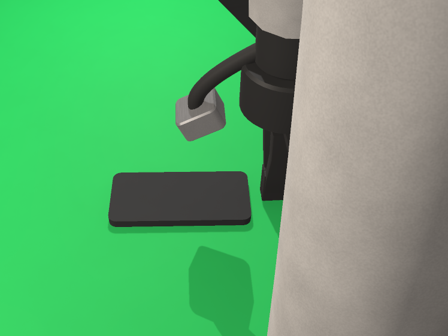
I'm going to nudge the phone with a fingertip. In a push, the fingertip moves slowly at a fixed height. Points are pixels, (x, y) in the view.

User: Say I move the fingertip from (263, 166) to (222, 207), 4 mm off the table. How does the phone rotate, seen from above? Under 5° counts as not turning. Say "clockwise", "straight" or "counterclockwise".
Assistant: clockwise
